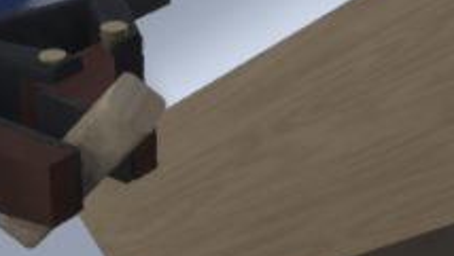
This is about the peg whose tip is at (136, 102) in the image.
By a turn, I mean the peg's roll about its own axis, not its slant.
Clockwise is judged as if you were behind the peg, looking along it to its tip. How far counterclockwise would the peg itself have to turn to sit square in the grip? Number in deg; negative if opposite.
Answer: 23
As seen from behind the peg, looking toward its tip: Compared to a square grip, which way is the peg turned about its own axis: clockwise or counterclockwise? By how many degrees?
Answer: 23° clockwise
